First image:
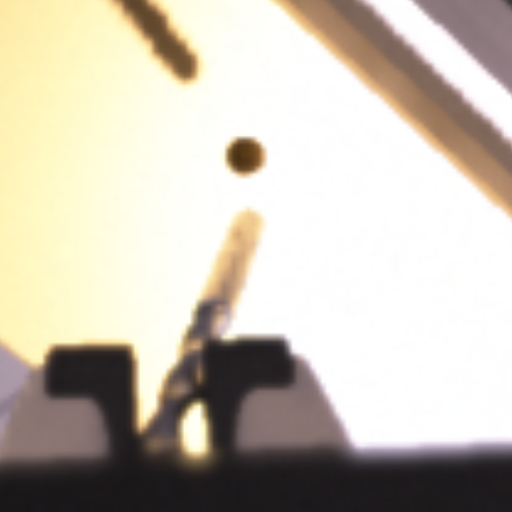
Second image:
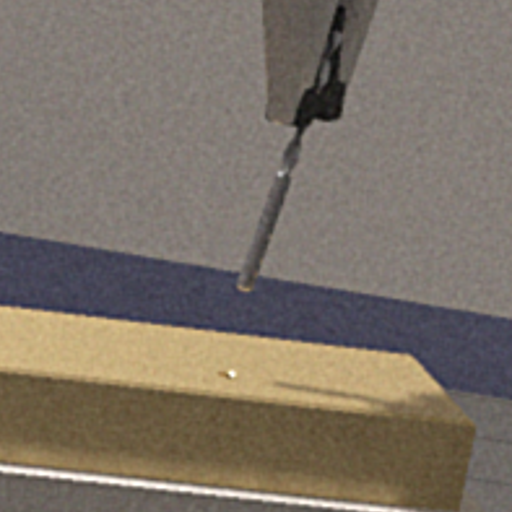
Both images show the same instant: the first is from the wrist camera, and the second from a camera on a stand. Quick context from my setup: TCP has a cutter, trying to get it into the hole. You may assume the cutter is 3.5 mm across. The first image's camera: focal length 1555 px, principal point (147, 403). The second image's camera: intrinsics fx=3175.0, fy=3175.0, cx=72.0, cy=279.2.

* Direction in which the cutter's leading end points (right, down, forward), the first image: [0.17, -0.40, 0.90]
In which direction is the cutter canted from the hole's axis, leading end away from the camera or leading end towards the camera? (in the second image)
Towards
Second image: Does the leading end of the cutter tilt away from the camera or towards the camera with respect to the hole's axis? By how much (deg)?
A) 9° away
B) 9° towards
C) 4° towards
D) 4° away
C
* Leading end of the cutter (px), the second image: (243, 289)
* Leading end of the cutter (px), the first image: (248, 224)
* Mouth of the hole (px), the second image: (227, 374)
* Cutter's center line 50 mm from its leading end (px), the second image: (325, 58)
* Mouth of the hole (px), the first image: (245, 156)
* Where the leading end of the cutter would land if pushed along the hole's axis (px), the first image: (244, 155)
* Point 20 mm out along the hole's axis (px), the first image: (250, 232)
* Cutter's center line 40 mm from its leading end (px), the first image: (183, 392)
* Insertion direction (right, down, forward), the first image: [0.03, -0.49, 0.87]
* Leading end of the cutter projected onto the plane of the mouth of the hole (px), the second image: (228, 374)
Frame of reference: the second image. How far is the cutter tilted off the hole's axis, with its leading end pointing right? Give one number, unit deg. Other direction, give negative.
-9
